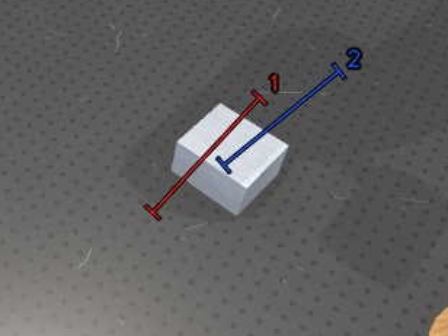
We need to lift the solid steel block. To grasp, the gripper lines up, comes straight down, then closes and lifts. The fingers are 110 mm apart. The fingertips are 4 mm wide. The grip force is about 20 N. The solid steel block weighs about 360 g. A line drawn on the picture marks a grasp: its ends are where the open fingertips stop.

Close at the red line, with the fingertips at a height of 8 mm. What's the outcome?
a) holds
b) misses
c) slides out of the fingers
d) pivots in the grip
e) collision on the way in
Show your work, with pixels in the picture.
Open fingertips: (152, 212) and (259, 97)
Way in: clear.
The fingers overlap it by 18 mm from their tips.
Width at the pads: 39 mm
Once gripped, the pads press on it head-on.
Weight: about 360 g
Center of mass: (228, 158), 12 mm horizontally from the middle of where it's gripped
The pads can hold that.
Answer: a
